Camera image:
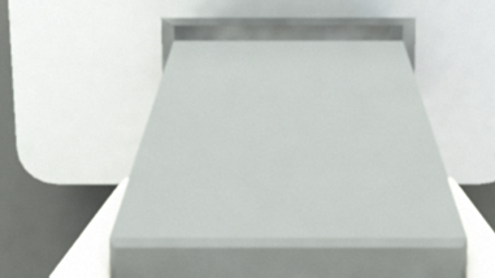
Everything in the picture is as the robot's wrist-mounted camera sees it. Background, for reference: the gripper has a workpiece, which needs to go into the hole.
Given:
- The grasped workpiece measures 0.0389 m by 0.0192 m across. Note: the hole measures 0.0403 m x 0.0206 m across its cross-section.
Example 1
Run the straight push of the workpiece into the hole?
Yes. It's lined up and straight, so guide it straight in.
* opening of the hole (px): (288, 84)
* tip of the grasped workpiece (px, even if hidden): (288, 92)
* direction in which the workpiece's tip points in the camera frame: [0.00, -0.21, 0.98]
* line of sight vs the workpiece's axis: 21 degrees
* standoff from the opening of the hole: 4 mm
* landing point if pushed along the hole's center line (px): (288, 84)
